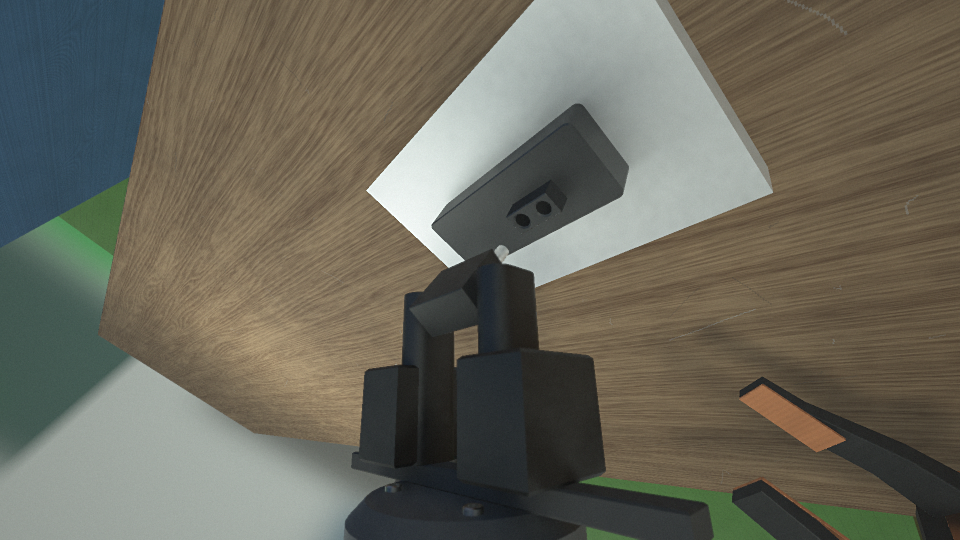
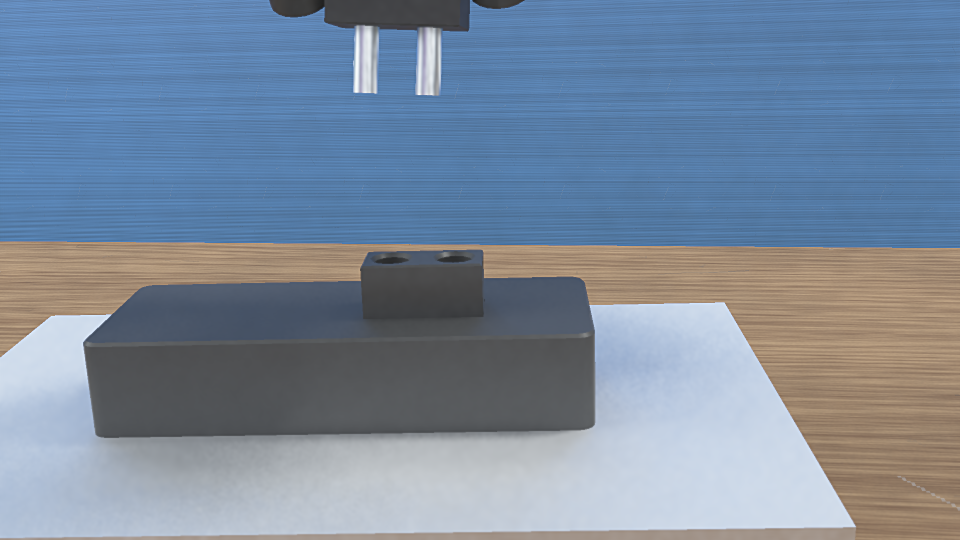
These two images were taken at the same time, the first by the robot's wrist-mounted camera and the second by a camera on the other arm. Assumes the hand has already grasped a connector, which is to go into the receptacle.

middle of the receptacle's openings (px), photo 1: (532, 215)
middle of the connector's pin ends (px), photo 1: (490, 256)
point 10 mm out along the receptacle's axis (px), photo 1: (525, 229)
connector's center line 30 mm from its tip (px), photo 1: (452, 306)
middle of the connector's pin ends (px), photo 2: (396, 94)
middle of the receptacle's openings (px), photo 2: (422, 257)
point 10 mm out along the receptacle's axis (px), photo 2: (420, 206)
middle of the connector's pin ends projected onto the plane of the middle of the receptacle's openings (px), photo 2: (404, 249)
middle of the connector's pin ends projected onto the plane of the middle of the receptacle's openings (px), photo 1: (515, 208)
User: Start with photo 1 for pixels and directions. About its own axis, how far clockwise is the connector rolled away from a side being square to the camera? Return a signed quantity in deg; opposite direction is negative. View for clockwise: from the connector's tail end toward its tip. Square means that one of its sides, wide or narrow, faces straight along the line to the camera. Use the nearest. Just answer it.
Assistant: +23
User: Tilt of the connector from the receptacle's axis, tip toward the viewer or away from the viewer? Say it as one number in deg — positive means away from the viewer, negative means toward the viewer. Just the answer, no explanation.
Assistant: +7
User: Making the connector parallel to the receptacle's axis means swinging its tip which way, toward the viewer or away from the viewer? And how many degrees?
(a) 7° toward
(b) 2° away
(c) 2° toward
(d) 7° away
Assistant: a
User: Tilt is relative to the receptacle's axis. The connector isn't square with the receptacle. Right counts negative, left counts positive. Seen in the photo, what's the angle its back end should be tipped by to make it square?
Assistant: -6°
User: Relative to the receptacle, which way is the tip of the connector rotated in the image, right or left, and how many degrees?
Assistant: Right, 6 degrees
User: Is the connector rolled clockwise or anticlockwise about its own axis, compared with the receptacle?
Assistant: clockwise
